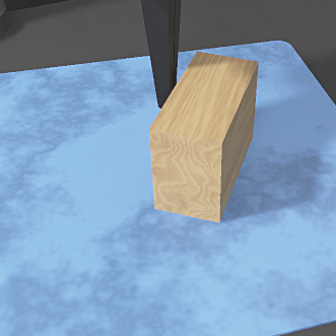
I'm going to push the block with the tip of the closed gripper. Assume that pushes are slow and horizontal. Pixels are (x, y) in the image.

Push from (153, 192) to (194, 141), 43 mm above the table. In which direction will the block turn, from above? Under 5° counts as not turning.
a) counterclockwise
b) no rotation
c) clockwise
b
